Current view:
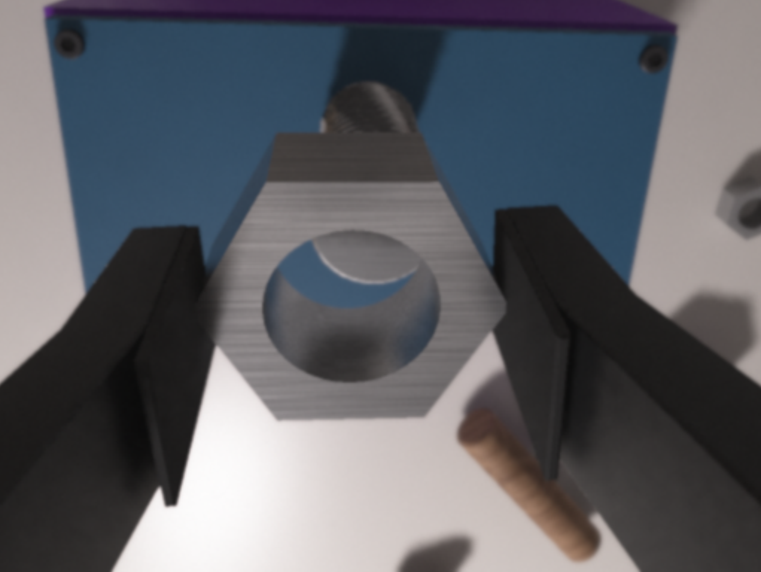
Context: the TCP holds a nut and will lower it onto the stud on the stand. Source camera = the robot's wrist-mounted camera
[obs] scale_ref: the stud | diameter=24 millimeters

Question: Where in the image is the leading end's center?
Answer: [348, 243]

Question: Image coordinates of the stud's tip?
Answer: [375, 227]

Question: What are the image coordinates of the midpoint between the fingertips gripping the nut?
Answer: [351, 277]

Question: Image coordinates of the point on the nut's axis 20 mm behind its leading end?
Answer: [352, 308]

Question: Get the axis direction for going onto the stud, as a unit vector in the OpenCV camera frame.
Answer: [-0.04, -0.41, 0.91]

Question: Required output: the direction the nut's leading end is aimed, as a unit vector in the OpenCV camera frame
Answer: [-0.06, -0.42, 0.91]

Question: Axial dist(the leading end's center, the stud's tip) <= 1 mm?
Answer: no

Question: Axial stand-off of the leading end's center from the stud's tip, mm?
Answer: 8 mm

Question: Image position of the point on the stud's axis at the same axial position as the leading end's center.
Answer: [377, 248]

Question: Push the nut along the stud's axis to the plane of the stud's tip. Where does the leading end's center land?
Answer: [348, 222]

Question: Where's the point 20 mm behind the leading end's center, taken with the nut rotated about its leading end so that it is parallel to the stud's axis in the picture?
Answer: [348, 307]

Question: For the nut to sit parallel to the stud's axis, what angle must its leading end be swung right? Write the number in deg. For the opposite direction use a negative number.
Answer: +1.3

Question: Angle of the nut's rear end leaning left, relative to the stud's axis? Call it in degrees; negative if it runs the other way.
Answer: -1.3

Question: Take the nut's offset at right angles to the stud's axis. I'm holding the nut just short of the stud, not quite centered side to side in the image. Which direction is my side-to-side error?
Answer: Leftward.

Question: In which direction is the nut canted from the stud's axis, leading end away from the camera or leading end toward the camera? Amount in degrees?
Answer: toward, 0.8 degrees

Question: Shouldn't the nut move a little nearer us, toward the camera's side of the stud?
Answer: No

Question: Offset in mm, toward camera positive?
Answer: 1 mm
